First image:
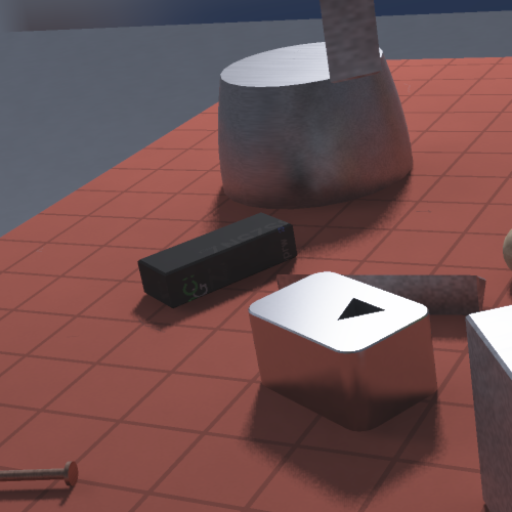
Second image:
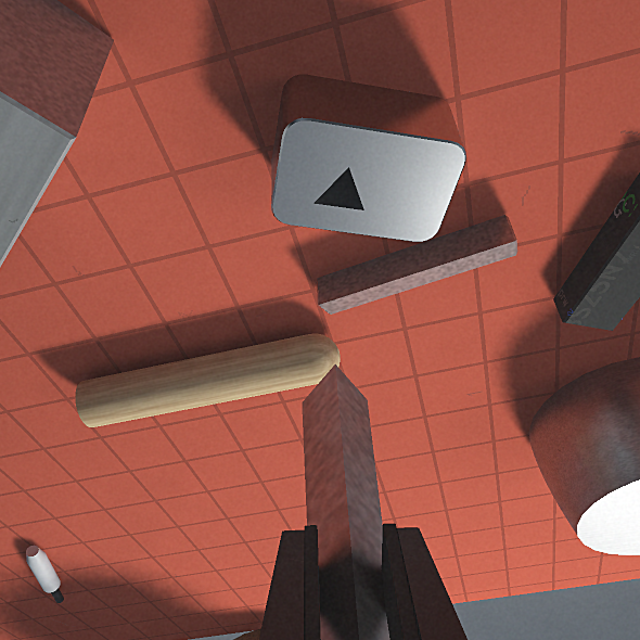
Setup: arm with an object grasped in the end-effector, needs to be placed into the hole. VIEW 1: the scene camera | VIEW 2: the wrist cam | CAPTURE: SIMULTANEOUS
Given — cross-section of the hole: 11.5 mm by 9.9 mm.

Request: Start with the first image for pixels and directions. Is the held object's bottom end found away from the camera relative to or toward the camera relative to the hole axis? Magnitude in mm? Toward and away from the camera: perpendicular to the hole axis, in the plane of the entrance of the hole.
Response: Toward, 1.2 mm
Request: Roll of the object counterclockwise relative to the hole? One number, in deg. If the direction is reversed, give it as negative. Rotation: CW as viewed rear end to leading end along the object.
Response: +11
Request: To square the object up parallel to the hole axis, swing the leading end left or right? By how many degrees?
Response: 0°
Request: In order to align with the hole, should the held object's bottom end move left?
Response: Yes
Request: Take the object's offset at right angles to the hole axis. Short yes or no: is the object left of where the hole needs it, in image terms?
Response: No
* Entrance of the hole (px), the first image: (359, 309)
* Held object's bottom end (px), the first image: (350, 76)
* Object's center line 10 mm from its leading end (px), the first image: (344, 26)
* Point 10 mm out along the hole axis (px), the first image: (353, 268)
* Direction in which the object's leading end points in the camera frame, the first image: [0.13, 0.91, 0.39]
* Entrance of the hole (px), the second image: (342, 194)
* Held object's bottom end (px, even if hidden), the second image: (334, 386)
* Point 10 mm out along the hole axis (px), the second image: (345, 221)
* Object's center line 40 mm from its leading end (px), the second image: (354, 628)
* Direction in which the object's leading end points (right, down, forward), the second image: [-0.05, -0.77, 0.64]
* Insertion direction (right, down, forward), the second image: [-0.03, -0.75, 0.66]
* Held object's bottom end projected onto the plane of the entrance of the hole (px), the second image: (321, 203)
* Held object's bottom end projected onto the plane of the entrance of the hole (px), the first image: (381, 308)
